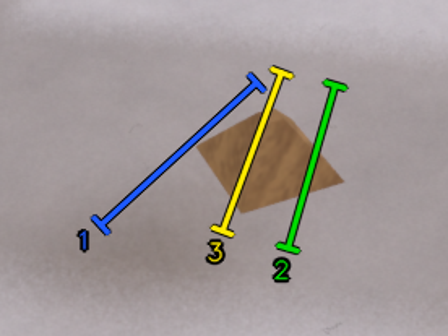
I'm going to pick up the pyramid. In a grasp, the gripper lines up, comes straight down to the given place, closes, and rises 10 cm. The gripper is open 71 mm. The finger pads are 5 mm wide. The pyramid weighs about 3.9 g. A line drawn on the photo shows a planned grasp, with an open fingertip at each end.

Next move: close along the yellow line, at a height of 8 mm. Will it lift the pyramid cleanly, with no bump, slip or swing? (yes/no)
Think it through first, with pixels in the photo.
Open fingertips: [222, 231] and [281, 72]
Way in: clear.
The fingers overlap it by 9 mm from their tips.
They meet a corner or a slope.
That's too steep for friction to hold.
Answer: no
